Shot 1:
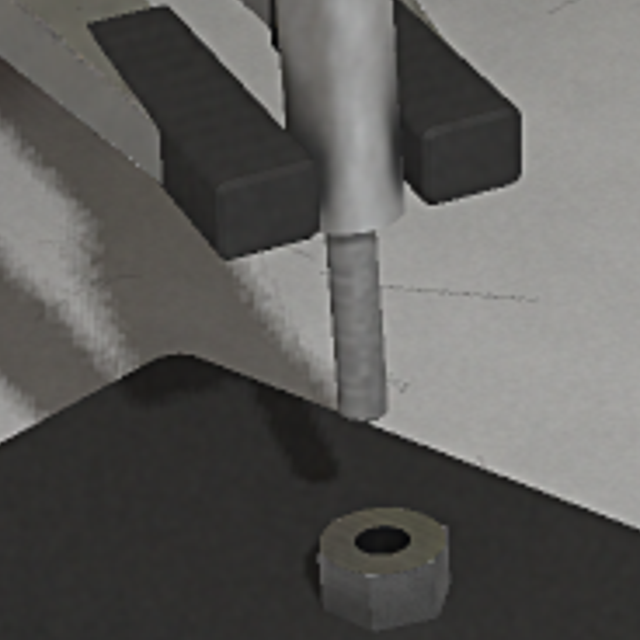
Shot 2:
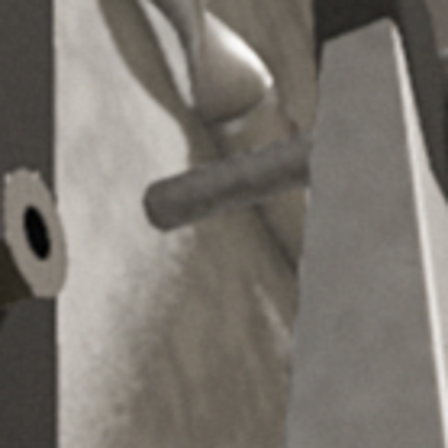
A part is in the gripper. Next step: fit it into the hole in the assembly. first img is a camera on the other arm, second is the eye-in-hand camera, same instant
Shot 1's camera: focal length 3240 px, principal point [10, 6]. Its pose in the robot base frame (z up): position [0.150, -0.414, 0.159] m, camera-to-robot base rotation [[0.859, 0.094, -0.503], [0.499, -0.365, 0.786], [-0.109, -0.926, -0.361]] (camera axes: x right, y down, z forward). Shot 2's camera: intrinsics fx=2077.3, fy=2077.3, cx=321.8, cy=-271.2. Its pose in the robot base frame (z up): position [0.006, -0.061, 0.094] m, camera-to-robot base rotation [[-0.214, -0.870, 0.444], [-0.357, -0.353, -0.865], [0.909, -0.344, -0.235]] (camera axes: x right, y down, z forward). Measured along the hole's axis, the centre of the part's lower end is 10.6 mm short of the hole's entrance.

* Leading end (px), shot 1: [364, 415]
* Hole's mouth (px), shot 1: [382, 541]
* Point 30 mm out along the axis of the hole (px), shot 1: [356, 206]
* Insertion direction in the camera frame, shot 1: [0.11, 0.93, 0.36]
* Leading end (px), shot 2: [150, 209]
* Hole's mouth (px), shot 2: [36, 233]
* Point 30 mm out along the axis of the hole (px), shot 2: [384, 119]
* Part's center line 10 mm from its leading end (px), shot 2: [267, 171]
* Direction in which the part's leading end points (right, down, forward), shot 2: [-0.90, 0.35, 0.26]
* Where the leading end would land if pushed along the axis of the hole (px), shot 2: [30, 249]
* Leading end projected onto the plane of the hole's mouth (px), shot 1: [373, 529]

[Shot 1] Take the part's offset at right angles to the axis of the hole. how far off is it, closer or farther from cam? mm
farther, 2.0 mm
